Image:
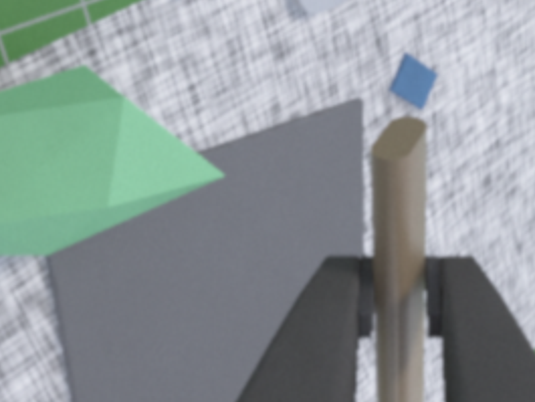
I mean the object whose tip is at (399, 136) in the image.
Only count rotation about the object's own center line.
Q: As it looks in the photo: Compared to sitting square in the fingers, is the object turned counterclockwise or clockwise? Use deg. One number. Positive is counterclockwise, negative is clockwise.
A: -19

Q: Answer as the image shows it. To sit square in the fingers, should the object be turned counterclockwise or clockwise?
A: counterclockwise

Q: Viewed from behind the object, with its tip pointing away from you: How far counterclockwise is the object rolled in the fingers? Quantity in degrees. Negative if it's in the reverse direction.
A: 19

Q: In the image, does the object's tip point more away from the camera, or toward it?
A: toward
